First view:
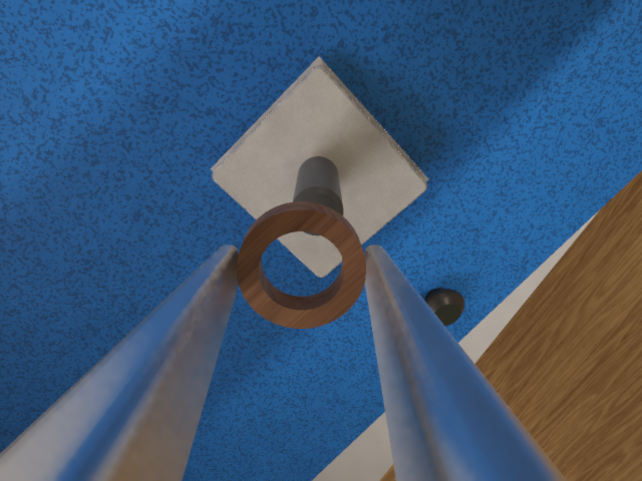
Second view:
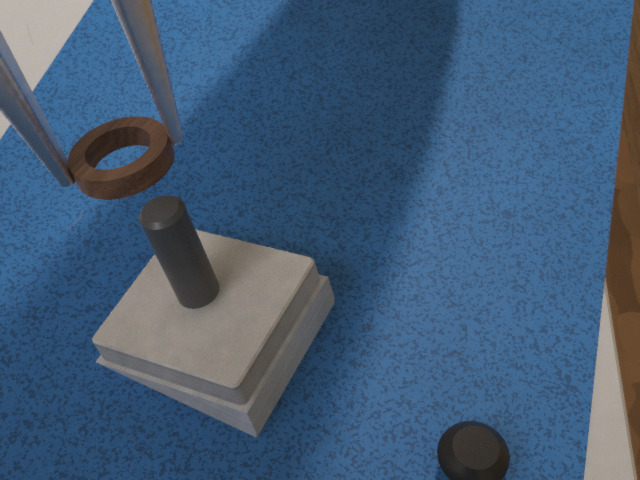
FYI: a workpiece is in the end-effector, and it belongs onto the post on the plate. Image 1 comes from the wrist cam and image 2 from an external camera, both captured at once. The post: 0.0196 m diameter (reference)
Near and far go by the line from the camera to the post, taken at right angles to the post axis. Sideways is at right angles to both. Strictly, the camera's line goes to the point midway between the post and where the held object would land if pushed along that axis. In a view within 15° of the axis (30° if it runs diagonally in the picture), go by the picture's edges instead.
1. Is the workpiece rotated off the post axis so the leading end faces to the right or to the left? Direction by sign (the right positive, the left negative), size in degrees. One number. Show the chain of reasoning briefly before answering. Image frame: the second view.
Leading end at (125, 166)
10 mm back along its center line: (116, 145)
If it were straight, that would be at (116, 146)
The difference has a component of 1.0 px to the right
At about 2.73 px/mm, that's 1.0 / 2.73 = 0.4 mm
Its tail end leans asin(0.4 / 10) = 2° that way, so its leading end points to the left
Answer: -2
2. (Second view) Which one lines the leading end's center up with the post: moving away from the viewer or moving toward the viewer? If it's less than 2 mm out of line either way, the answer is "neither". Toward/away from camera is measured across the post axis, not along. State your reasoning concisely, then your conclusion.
The second view: leading end at (125, 166), post at (160, 208)
The first view: leading end at (301, 260), post at (317, 213)
Let g be the gap along the axis, d the offset away from the second view's camera, and s the offset to the right in the second view
s ≈ -5.0 mm
In the second view it looks 19.8 mm out along the axis: 0.77 g + 0.64 d + 0.01 s = 19.8
In the first view it looks 14.8 mm out along the axis: 0.33 g - 0.94 d - 0.1 s = 14.8
Solving: g = 29.7 mm, d = -4.8 mm
Answer: away
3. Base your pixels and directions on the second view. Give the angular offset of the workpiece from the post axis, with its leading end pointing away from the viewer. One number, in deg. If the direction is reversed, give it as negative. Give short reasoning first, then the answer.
If it were straight, the workpiece would be seen about 53° from end-on
It's seen about 56° from end-on
Its tail end leans 56 - 53 = 3° away from the viewer, so its leading end points toward the viewer
Answer: -3
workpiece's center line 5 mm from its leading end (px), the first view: (301, 266)
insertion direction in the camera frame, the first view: [0.00, -0.39, 0.92]
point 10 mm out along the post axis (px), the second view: (151, 191)
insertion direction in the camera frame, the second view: [0.20, 0.68, 0.71]
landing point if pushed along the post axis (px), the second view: (151, 220)
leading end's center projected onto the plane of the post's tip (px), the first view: (305, 226)
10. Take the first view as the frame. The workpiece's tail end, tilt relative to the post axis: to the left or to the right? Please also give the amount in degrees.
right, 2 degrees
